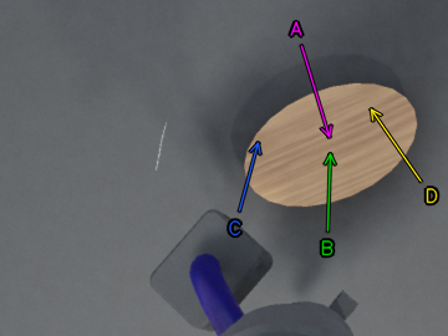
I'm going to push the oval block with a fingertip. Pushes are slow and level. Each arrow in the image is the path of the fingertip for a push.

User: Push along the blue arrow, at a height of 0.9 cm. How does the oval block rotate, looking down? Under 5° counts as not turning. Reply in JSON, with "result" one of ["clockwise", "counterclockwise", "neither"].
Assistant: {"result": "clockwise"}
